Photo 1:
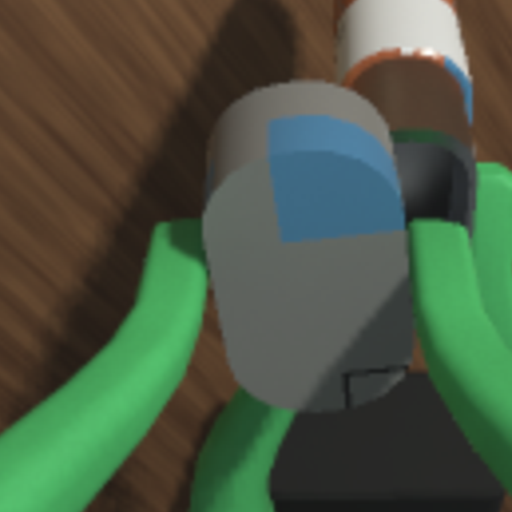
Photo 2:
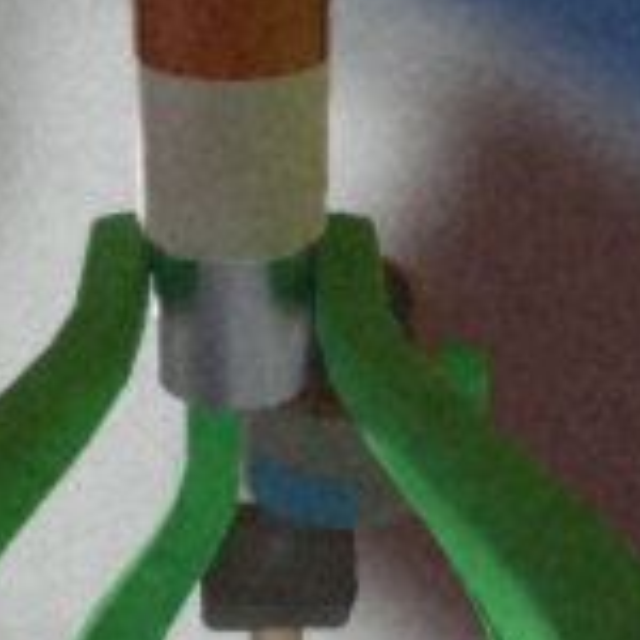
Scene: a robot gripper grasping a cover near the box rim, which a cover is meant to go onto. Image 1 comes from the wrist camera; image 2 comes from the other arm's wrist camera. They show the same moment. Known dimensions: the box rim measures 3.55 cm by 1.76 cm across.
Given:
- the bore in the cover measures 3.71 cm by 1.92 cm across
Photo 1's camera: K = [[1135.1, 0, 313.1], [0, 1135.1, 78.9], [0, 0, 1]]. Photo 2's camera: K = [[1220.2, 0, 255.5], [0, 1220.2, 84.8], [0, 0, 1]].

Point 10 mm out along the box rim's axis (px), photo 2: (233,391)
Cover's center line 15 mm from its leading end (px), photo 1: (312,291)
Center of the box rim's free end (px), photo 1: (409,234)
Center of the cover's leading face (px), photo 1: (308,213)
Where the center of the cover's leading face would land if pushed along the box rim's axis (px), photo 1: (308,190)
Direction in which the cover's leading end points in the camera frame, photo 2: [0.05, -0.93, -0.35]
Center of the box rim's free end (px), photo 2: (233,321)
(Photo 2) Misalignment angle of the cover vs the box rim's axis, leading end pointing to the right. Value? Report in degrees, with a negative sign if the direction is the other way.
3
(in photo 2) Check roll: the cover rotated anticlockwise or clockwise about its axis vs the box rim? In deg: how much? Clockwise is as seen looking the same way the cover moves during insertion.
Anticlockwise, 6°
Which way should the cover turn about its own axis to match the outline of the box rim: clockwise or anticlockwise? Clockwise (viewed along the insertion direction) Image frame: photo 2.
Clockwise
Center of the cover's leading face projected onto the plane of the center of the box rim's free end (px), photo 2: (341,288)
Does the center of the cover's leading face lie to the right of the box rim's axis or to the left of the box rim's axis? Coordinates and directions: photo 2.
Right
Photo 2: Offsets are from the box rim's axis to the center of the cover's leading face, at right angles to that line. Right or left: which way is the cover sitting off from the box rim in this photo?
right
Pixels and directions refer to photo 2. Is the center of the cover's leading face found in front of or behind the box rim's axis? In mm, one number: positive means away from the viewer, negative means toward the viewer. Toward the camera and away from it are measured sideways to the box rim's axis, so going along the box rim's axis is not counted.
8.4
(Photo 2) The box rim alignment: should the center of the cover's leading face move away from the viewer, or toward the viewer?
Toward
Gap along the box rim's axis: 5.0 mm
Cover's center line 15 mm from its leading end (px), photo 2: (332,420)
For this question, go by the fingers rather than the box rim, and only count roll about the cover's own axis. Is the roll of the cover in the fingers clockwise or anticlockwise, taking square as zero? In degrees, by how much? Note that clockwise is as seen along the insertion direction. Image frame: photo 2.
Anticlockwise, 6°
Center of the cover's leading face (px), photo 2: (340,322)
